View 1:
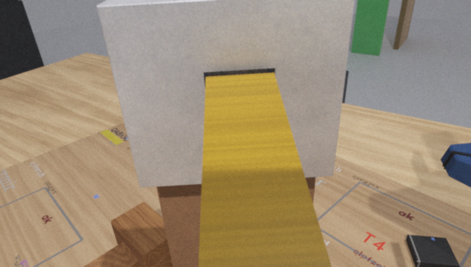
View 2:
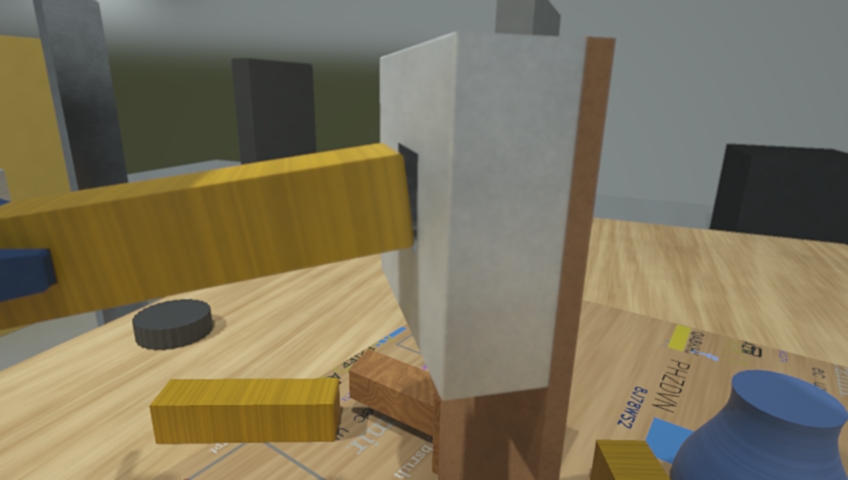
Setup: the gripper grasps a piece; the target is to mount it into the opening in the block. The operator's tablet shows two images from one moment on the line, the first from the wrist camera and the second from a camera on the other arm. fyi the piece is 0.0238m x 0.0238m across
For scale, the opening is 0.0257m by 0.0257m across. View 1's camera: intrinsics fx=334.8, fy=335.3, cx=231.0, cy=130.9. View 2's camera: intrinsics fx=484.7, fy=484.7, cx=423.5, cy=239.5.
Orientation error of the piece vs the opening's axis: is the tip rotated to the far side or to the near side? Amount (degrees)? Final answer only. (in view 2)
2° to the near side
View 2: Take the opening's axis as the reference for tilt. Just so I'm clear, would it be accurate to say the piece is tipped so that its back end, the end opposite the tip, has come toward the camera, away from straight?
No
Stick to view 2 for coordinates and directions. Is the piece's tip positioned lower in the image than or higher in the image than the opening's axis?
higher
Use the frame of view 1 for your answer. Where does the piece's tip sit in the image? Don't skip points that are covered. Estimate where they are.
(240, 102)
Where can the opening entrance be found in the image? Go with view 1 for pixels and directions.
(240, 102)
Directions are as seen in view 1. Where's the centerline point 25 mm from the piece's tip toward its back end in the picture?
(245, 146)
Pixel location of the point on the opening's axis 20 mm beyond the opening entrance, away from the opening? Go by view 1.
(244, 128)
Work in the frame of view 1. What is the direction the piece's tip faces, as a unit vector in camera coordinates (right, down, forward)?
[-0.04, -0.62, 0.79]
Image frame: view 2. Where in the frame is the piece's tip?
(400, 191)
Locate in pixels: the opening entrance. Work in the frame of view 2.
(406, 195)
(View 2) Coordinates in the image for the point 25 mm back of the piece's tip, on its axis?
(306, 208)
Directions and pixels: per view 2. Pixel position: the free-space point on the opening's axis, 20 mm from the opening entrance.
(331, 197)
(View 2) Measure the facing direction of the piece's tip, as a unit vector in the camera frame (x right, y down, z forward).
[0.96, -0.19, 0.19]
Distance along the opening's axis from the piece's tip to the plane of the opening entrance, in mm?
1.8 mm
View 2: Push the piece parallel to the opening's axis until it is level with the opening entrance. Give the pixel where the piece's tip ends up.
(406, 191)
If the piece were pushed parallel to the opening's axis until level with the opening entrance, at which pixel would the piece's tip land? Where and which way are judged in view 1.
(240, 100)
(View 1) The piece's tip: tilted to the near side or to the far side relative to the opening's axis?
near side
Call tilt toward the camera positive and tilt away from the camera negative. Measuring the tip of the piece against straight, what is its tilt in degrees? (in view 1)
+8°
